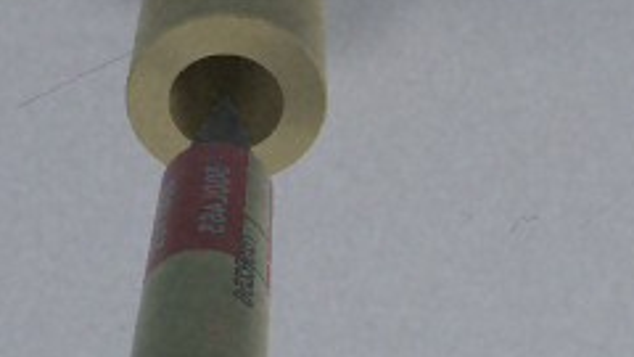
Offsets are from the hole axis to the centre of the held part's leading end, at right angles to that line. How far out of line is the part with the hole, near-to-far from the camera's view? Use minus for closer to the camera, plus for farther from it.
-0.8 mm
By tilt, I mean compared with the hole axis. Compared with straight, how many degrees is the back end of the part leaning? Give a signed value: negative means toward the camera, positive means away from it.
-7°
